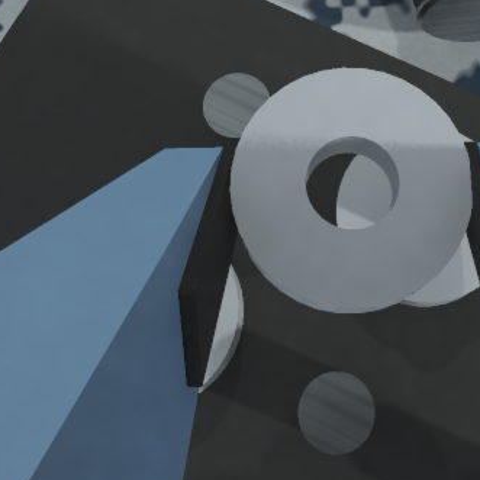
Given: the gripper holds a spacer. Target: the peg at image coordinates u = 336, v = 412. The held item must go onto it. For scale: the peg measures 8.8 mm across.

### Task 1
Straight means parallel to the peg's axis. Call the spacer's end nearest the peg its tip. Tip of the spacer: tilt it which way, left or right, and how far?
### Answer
3° to the right
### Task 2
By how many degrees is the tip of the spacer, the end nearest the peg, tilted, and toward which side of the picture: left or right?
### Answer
3° to the left
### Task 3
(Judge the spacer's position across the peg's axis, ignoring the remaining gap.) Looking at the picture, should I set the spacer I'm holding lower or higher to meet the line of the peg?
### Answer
lower
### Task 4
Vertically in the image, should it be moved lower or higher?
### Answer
Lower
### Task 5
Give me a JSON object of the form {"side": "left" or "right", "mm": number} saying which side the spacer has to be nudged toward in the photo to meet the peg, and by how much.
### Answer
{"side": "left", "mm": 1.3}
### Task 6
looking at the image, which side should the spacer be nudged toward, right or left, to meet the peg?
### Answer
left
